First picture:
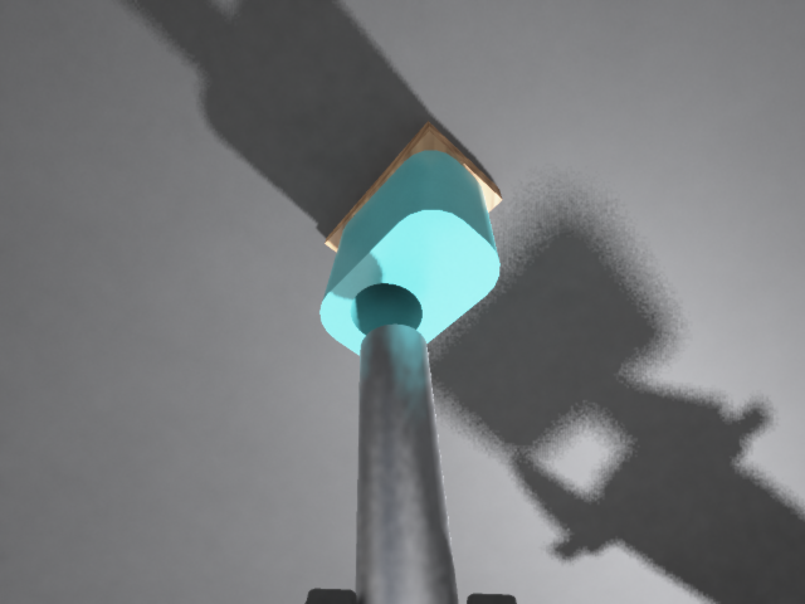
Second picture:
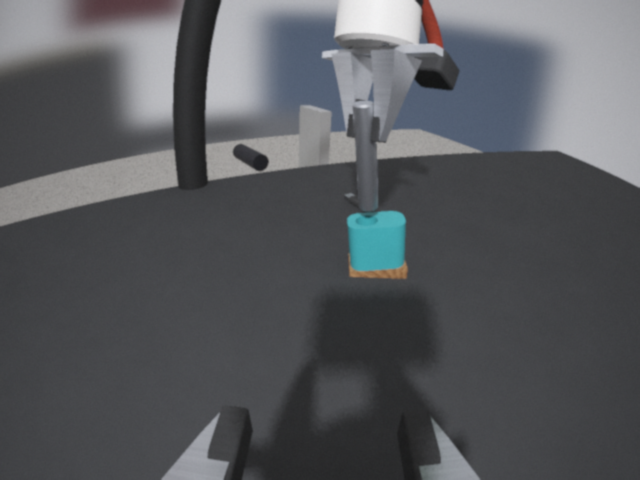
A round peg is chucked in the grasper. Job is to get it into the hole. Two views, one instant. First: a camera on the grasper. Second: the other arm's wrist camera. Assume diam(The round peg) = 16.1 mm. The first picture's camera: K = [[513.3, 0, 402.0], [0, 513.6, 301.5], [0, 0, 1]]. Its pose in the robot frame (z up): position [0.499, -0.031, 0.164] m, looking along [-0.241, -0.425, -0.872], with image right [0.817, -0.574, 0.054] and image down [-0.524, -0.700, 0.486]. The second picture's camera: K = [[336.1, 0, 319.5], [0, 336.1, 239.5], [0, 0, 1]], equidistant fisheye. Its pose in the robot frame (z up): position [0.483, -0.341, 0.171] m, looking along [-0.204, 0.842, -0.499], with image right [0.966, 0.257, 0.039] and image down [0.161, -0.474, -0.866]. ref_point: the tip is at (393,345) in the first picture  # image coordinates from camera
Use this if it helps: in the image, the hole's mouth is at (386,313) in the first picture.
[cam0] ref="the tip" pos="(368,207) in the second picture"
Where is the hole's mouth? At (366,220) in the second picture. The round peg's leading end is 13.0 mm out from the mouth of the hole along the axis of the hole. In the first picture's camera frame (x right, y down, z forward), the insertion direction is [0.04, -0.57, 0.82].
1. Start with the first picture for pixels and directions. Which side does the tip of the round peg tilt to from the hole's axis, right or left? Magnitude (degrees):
Left, 5.5°

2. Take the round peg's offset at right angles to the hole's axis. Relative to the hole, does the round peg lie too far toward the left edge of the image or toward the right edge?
It lies too far toward the right edge.

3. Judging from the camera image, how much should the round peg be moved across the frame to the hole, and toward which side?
2.5 mm toward the left

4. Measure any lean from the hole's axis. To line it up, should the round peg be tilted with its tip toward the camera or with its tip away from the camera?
Tilt it 4.3° with its tip away from the camera.

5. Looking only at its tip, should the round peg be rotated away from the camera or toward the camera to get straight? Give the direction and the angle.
Away from the camera, 4.3°
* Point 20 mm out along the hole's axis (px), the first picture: (380,365)
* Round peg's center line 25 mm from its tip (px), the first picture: (397,431)
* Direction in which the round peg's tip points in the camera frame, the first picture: [-0.05, -0.64, 0.77]
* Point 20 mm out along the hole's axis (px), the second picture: (365,198)
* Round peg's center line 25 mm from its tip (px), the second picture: (367,179)
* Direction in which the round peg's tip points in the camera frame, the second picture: [0.11, 0.80, 0.59]
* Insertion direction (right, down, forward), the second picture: [0.10, 0.86, 0.49]
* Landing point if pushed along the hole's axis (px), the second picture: (369,221)
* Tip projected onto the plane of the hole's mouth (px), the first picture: (396,313)

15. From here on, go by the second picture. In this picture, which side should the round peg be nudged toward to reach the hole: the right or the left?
It should be nudged toward the left.

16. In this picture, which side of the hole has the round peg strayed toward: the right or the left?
It has strayed toward the right.

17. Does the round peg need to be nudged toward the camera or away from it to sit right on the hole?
Away from it
